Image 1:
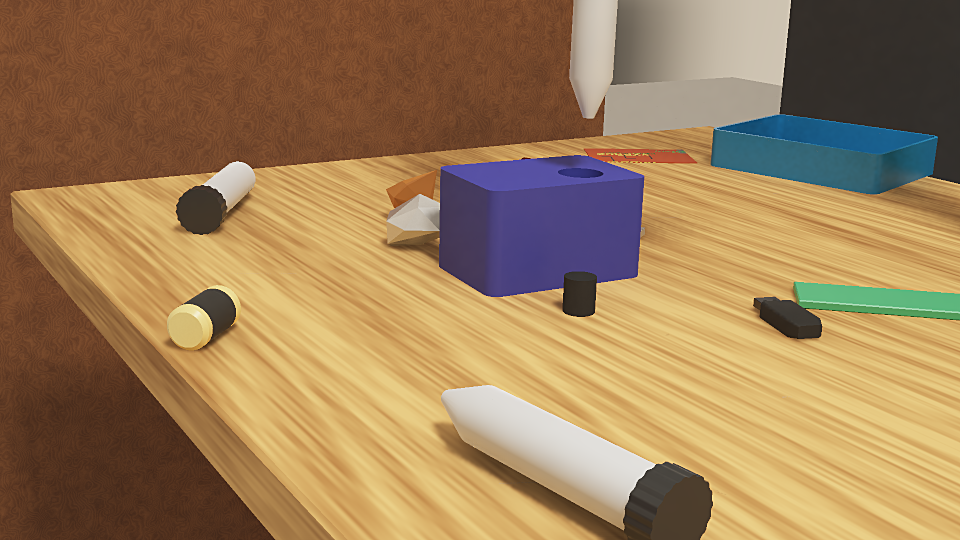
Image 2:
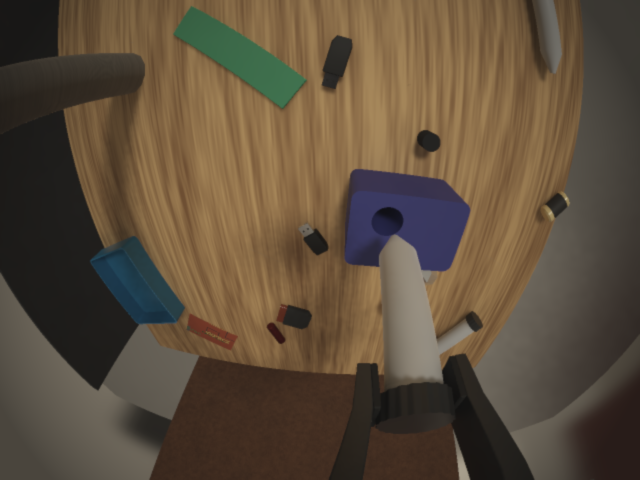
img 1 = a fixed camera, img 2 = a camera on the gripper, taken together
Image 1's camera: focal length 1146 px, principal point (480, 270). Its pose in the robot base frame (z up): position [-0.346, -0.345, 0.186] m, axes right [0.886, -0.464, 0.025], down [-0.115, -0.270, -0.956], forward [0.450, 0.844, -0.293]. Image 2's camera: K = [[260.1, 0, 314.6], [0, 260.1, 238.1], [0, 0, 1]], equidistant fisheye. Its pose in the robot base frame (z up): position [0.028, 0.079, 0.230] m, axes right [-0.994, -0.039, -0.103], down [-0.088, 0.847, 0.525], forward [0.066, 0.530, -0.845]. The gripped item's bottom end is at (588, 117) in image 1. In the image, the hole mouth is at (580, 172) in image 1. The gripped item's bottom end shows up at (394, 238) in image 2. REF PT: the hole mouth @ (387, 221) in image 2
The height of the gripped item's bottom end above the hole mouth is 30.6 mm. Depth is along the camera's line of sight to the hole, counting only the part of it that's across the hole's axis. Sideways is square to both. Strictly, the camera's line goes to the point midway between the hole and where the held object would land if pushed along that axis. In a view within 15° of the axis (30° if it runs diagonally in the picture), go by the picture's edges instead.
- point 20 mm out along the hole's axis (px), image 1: (582, 136)
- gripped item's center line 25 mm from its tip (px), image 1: (591, 70)
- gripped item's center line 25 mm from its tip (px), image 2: (398, 262)
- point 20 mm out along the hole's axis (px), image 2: (391, 235)
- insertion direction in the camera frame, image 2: [0.10, -0.52, 0.85]
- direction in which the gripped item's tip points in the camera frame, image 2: [0.14, -0.56, 0.82]
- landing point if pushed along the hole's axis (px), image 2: (387, 216)
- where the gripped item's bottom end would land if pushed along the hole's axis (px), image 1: (585, 174)
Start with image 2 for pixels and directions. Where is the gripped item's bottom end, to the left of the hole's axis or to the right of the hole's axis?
right
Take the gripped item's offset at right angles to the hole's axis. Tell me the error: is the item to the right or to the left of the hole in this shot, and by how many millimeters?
To the right, 1.4 millimeters
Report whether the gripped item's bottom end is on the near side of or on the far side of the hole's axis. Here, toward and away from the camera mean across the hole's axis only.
near side
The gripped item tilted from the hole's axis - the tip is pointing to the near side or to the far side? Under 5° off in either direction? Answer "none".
none
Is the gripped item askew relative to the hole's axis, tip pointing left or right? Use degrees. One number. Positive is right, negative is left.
3
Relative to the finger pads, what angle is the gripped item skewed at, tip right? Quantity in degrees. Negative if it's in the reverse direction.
4
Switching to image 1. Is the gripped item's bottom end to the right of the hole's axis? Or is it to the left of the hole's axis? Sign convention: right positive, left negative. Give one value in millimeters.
2.7
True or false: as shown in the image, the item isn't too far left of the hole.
True
